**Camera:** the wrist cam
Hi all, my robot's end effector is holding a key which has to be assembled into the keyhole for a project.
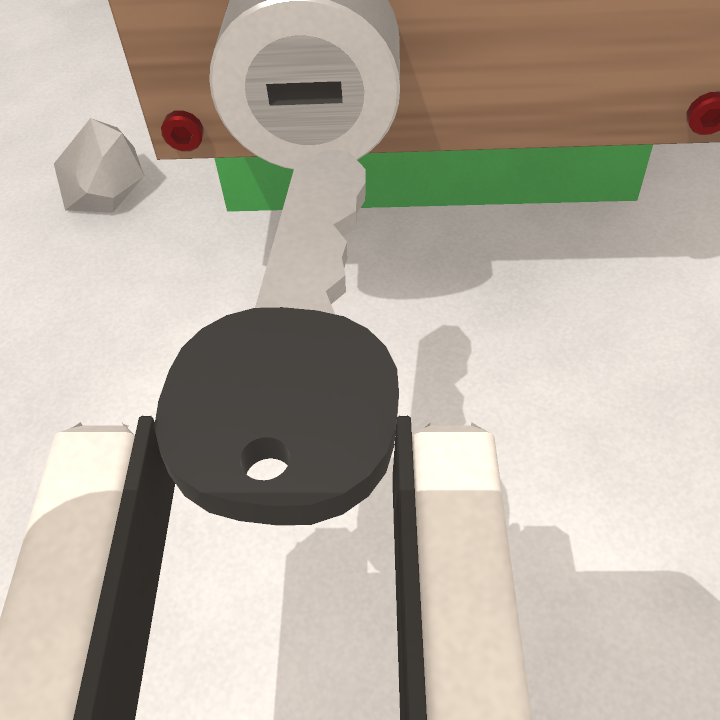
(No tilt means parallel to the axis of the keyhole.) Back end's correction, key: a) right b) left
a

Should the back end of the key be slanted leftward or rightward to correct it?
It should be slanted rightward.

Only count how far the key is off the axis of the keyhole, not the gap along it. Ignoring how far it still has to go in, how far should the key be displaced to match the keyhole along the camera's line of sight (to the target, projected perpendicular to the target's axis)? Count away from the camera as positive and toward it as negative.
-1.6 mm

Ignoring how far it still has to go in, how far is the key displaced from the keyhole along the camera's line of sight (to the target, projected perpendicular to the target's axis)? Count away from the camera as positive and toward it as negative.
+1.6 mm

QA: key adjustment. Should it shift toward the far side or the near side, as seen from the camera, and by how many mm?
Near side, 1.6 mm

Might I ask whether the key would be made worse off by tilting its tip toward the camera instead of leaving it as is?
Yes

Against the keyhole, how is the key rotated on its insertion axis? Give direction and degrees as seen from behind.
Clockwise 3°

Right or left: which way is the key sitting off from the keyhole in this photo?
right
